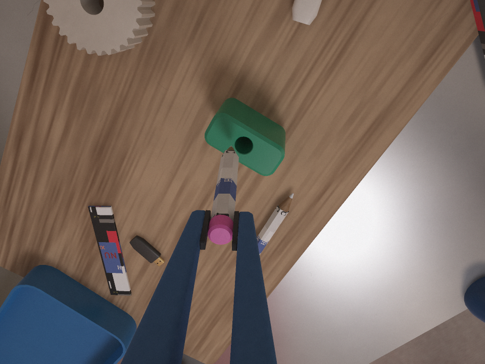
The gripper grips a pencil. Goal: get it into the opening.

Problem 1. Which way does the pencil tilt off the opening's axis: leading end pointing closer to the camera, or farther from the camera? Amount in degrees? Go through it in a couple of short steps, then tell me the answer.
If it were straight, the pencil would be seen about 22° from end-on
It's seen about 25° from end-on
Its back end leans 25 - 22 = 3° farther from the camera, so its leading end points closer to the camera
So: 3° closer
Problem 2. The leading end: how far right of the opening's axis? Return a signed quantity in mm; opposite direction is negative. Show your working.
Leading end at (231, 146), opening at (243, 145)
Gap along the axis ≈ 4.4 mm
Pushed straight in, it lands at (232, 143)
Its miss has a component of 11.2 px left
Scale that way ≈ 1.65 px/mm
Offset = 11.2 / 1.65 = 6.8 mm
So: -6.8
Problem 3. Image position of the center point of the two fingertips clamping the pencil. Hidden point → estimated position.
(222, 214)
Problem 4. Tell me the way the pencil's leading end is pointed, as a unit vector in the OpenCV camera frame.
[0.02, -0.50, 0.87]
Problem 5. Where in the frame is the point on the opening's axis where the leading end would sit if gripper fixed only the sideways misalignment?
(242, 148)
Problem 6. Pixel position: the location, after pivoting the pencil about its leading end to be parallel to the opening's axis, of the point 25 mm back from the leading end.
(224, 162)
